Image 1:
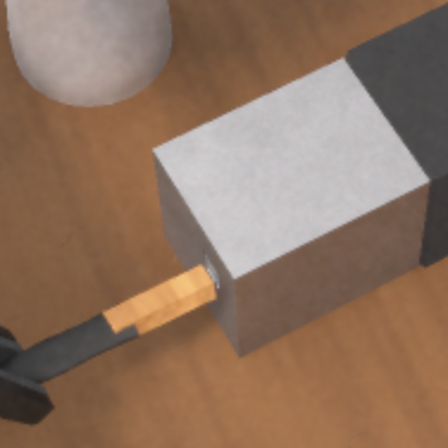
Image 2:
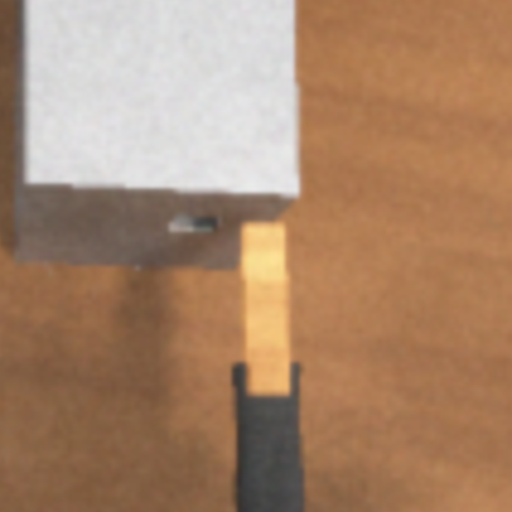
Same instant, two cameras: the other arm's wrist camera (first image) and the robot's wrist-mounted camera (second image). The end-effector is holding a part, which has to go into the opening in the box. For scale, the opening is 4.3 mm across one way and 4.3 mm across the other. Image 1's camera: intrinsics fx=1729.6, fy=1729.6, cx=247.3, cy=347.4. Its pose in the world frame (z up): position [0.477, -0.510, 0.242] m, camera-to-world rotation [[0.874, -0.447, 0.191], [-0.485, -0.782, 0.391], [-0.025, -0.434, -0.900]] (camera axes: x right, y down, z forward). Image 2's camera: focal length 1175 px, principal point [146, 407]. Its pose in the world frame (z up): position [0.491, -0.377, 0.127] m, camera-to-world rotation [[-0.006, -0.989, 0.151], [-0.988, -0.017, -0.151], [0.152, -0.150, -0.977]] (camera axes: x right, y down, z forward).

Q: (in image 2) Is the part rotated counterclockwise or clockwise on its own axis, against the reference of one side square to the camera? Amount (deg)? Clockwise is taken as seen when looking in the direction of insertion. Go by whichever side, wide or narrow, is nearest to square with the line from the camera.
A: Unclear from this view: probably between 27° clockwise and 29° counterclockwise. A closer look or another angle would help.
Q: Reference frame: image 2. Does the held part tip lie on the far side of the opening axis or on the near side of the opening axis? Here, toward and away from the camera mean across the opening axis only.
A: Near side
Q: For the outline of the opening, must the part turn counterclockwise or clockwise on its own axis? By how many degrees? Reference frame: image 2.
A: Hard to tell from this view: somewhere between 27° clockwise and 7° counterclockwise. I'd look again from closer, or from another side.
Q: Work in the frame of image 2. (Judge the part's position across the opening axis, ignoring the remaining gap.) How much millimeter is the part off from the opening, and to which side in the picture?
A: 6 mm to the right
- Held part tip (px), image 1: [208, 281]
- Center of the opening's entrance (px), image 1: [211, 270]
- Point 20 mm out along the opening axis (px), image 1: [90, 330]
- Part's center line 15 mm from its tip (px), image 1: [115, 326]
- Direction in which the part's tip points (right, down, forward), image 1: [0.87, -0.44, 0.22]
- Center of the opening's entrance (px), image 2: [195, 223]
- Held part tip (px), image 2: [262, 231]
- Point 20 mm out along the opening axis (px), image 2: [198, 425]
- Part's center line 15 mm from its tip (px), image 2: [266, 389]
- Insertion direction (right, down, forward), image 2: [-0.01, -0.99, 0.15]
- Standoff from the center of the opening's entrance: 3 mm
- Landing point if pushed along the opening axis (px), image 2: [261, 203]
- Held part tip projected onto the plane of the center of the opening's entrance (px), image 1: [225, 273]
